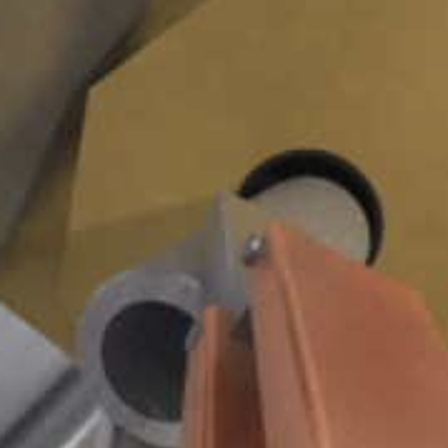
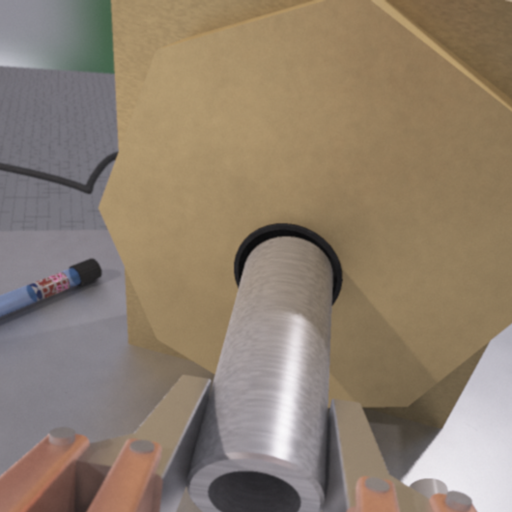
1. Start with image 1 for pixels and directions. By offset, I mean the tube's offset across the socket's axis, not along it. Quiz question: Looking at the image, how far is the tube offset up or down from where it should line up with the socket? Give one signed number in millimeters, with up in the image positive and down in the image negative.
-2.4 mm
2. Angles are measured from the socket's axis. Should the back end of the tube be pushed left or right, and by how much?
Right, 6°
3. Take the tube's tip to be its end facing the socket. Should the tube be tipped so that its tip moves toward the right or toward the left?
Its tip should move toward the left.
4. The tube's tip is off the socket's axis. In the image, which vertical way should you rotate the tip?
Down
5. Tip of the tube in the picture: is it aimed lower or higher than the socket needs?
higher
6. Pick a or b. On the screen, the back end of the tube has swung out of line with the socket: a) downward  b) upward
a
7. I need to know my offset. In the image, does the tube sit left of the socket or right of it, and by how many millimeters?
Right of it, 1.8 mm
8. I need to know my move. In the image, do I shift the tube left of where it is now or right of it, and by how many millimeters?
Left of it, 1.8 mm
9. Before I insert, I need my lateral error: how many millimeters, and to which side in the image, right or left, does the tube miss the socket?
1.8 mm, right
